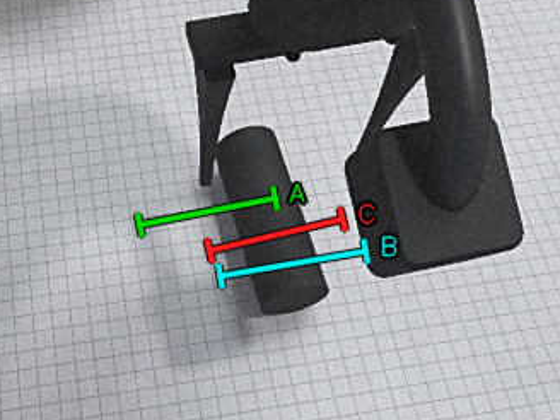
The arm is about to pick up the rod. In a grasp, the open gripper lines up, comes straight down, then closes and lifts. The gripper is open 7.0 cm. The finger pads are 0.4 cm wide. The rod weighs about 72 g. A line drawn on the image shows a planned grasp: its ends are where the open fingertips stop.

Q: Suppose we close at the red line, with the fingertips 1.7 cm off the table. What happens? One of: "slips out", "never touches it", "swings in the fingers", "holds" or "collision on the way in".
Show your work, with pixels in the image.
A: Open fingertips: (209, 250) and (342, 219)
Way in: clear.
The fingers overlap it by 1.7 cm from their tips.
Width at the pads: 3.3 cm
Once gripped, the pads press on it head-on.
Weight: about 72 g
Center of mass: (268, 219), 0.9 cm horizontally from the middle of where it's gripped
The pads can hold that.
Answer: holds
